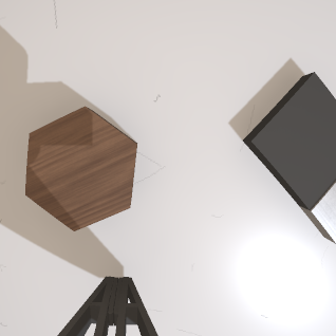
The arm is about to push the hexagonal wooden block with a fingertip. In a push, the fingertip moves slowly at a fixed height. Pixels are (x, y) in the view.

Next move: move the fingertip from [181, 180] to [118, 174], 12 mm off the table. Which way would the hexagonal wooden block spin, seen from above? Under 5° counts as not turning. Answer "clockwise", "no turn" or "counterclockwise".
no turn
